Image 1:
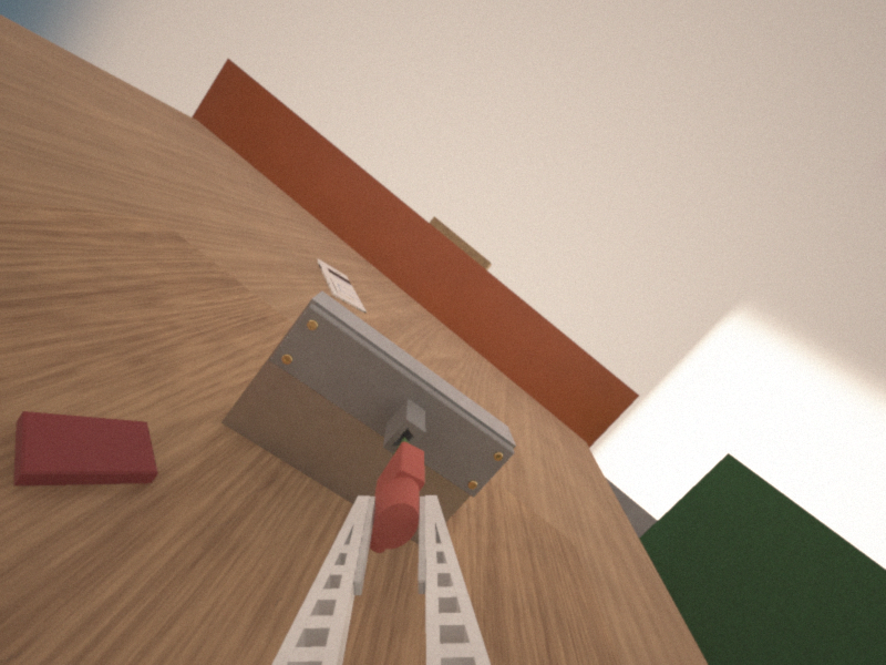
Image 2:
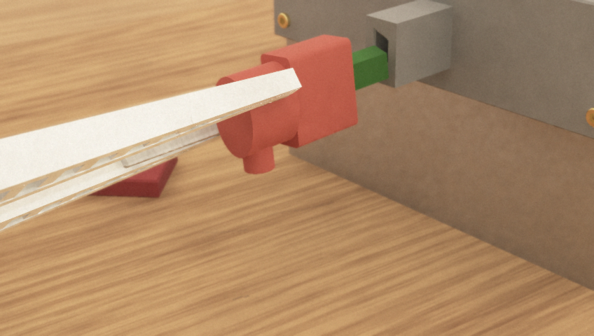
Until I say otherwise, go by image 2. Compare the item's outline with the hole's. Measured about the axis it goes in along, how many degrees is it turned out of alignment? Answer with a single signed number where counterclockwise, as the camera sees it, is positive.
+7 degrees
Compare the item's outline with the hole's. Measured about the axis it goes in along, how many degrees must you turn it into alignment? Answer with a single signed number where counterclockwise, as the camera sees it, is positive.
-7 degrees
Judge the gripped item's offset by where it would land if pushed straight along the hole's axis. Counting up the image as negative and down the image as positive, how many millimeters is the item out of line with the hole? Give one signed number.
+2.9 mm
